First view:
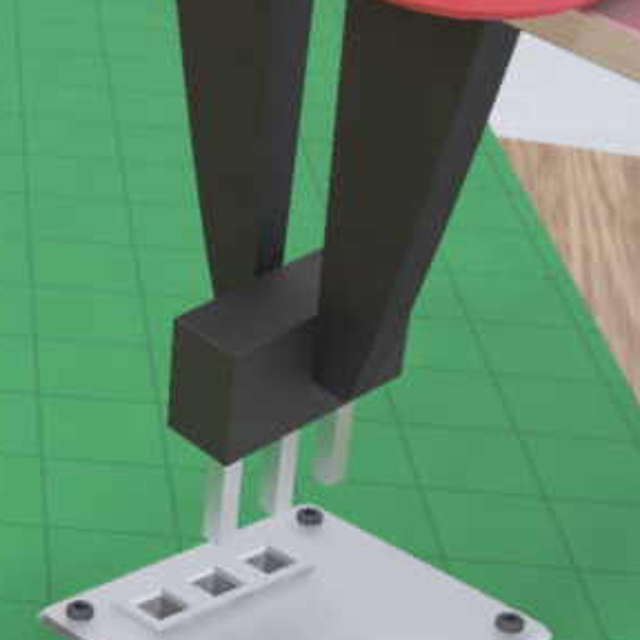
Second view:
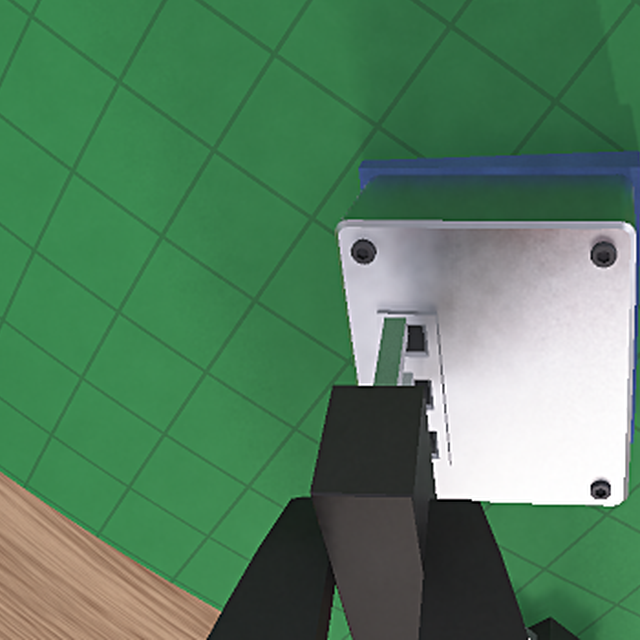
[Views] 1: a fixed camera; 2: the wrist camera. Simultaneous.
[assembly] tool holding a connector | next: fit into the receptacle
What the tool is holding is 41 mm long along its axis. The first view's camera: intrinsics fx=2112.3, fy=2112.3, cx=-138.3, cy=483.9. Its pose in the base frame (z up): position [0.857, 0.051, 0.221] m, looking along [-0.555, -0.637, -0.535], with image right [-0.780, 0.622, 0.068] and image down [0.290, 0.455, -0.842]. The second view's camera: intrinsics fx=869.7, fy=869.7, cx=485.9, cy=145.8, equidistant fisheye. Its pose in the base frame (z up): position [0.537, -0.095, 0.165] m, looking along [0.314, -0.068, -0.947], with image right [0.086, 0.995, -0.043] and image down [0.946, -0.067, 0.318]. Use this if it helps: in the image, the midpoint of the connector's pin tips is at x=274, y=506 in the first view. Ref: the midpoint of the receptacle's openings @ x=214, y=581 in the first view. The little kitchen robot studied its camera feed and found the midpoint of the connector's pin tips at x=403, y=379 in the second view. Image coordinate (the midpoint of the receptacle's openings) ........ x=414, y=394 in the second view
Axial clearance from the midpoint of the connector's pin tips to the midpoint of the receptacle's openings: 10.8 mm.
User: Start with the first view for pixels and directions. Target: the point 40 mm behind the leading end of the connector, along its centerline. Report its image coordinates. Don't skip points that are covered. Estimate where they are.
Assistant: x=295, y=299
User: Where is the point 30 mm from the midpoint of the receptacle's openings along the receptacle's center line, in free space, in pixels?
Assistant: x=232, y=413
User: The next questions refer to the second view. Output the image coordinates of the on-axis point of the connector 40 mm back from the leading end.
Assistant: x=380, y=570
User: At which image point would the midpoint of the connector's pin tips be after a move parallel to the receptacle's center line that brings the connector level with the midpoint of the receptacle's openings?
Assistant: x=415, y=346
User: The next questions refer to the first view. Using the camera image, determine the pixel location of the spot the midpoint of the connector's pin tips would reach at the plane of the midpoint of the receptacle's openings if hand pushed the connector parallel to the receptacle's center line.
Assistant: x=267, y=564
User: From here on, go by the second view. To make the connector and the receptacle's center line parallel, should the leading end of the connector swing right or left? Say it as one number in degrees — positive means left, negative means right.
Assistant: -10
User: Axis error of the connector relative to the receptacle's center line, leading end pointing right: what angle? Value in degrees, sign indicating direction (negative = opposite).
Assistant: -10
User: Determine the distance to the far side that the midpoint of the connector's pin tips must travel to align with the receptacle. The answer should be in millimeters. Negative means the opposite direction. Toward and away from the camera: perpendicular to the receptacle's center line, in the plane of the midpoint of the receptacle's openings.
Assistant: 10.5
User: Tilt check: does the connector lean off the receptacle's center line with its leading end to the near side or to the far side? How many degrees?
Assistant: near side, 6°
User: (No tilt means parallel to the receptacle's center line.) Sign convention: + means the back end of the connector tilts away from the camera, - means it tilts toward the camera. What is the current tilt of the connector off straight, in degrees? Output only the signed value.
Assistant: +6
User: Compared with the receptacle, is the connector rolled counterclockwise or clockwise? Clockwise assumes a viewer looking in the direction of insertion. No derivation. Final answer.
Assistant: clockwise
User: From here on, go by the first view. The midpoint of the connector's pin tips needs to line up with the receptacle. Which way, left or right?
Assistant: left
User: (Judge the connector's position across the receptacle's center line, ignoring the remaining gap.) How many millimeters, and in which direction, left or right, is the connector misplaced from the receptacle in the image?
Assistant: 8.0 mm, right
